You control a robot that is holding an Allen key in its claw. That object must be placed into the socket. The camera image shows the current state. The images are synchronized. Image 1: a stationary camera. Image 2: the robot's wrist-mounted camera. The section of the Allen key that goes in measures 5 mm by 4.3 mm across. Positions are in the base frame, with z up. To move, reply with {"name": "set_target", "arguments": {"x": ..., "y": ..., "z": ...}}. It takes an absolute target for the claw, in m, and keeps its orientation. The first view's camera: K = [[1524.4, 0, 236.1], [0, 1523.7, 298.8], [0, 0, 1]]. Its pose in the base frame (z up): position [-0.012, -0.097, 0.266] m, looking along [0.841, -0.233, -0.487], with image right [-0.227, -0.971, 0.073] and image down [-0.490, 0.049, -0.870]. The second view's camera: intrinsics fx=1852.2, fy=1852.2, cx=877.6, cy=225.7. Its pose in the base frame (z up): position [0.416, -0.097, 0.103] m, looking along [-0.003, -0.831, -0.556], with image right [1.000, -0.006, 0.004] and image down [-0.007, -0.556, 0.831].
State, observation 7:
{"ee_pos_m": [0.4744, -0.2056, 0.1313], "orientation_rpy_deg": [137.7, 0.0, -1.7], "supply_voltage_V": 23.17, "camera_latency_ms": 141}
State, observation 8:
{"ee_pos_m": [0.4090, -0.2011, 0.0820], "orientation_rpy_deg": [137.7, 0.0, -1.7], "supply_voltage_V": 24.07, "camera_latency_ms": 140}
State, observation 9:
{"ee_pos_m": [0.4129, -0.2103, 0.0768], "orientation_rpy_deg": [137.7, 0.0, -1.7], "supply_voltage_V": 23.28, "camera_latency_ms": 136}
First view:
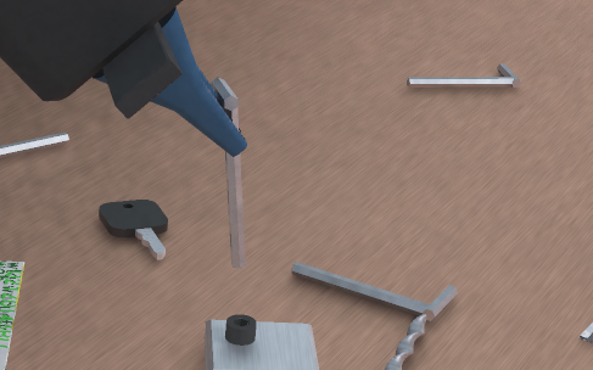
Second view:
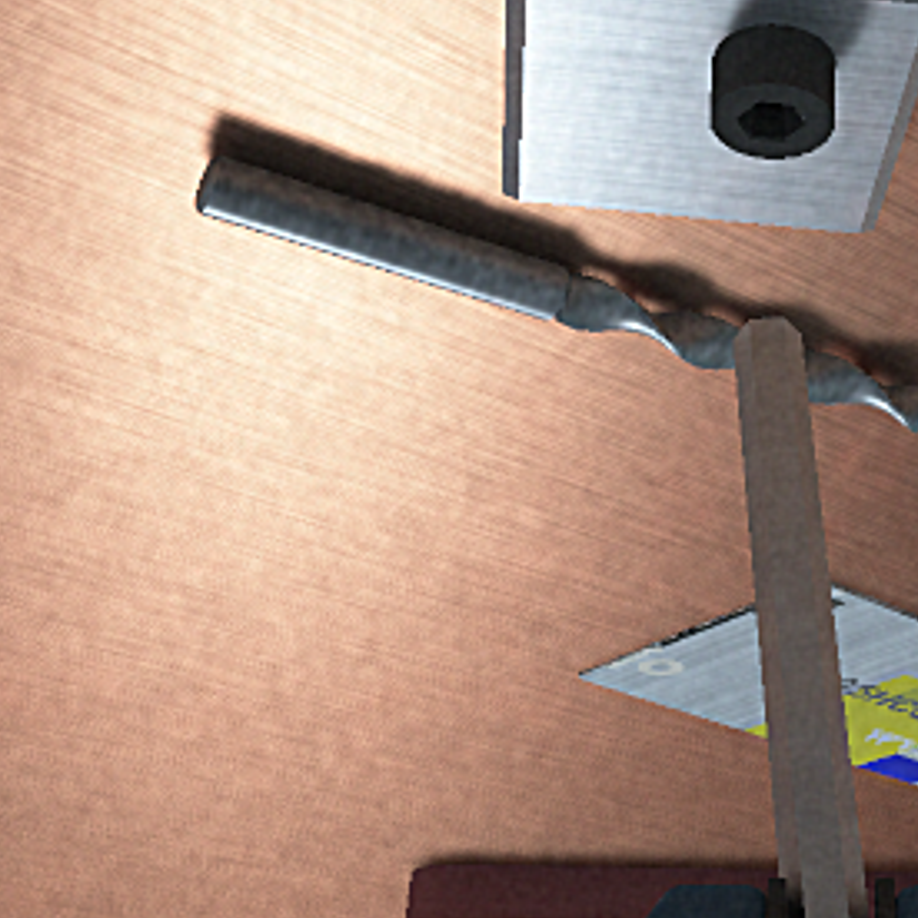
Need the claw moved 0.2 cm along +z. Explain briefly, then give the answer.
Now at [0.4129, -0.2103, 0.0768]
Move by [0.0000, 0.0000, 0.0020]
x: 0.4129 + 0.0000 = 0.4129
y: -0.2103 + 0.0000 = -0.2103
z: 0.0768 + 0.0020 = 0.0788
=> {"name": "set_target", "arguments": {"x": 0.4129, "y": -0.2103, "z": 0.0788}}
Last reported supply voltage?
23.28 V
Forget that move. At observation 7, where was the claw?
[0.4744, -0.2056, 0.1313]
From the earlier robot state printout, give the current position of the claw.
[0.4129, -0.2103, 0.0768]
